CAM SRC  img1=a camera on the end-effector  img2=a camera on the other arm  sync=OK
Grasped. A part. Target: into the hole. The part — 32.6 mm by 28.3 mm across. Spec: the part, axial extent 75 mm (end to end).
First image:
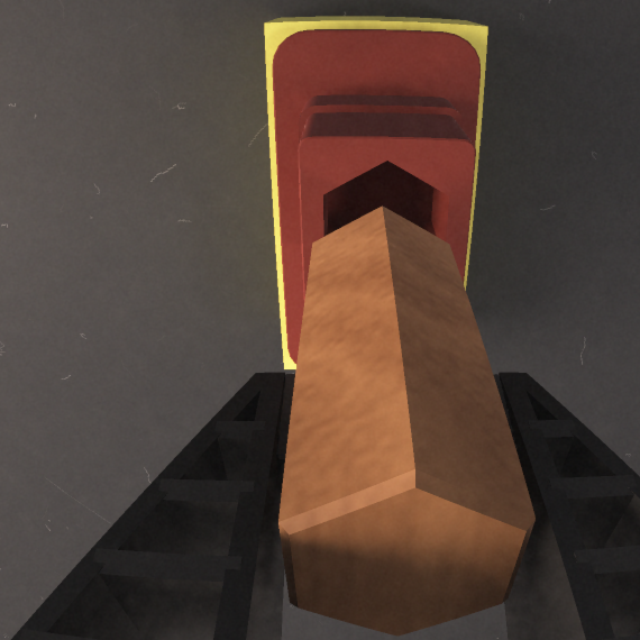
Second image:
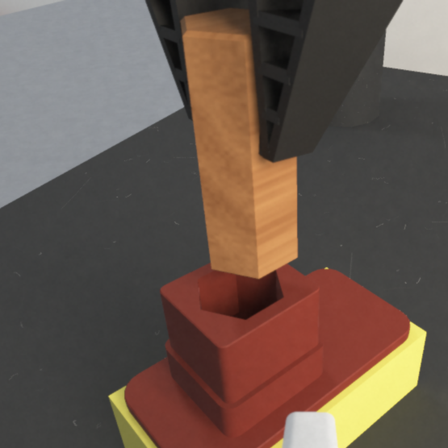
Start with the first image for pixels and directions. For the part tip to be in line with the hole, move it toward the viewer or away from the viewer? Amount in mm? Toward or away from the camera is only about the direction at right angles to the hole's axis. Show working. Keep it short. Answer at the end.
The first image: tip at (380, 275), hole at (385, 228)
The second image: tip at (251, 251), hole at (239, 288)
Let g be the gap along the axis, d the offset away from the first image's camera, and s the offset to the right in the first image
s ≈ -2.4 mm
In the first image it looks 9.8 mm out along the axis: 0.38 g + 0.92 d + 0.02 s = 9.8
In the second image it looks 11.9 mm out along the axis: 0.76 g + 0.43 d + 0.49 s = 11.9
Solving: g = 14.5 mm, d = 4.7 mm
Final answer: Toward, 4.7 mm
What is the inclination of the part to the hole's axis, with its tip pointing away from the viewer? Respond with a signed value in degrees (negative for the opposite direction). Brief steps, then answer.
Tip at (380, 275)
50 mm back along its center line: (394, 431)
If it were straight, that would be at (394, 431)
The difference has a component of 0.0 px toward the viewer
At about 5.12 px/mm, that's 0.0 / 5.12 = 0.0 mm
Its back end leans asin(0.0 / 50) = 0° that way
Final answer: 0
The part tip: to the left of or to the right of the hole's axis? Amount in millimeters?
Left, 2.4 mm
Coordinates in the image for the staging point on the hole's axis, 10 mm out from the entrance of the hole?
(388, 245)
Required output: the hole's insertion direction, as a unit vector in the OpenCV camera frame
[0.00, -0.60, 0.80]
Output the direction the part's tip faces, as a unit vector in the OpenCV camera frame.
[0.00, -0.60, 0.80]
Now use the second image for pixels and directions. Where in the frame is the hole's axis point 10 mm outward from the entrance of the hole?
(237, 265)
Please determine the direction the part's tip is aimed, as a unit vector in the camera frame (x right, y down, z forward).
[0.00, 0.82, 0.57]
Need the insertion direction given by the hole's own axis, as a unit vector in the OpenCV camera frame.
[0.00, 0.82, 0.57]
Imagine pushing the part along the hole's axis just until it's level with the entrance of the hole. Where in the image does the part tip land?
(254, 284)
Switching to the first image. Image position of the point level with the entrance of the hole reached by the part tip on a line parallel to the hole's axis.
(377, 247)
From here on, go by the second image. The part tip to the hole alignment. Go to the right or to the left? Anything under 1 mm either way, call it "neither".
Left
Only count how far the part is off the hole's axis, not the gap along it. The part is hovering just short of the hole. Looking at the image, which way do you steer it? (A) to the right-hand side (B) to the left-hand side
B
